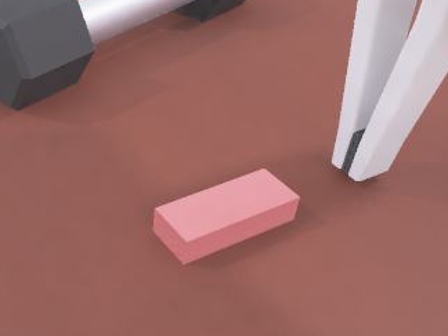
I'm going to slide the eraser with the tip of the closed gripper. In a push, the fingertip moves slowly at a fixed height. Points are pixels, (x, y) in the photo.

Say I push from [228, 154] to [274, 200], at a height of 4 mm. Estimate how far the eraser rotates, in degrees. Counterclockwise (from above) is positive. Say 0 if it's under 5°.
-33
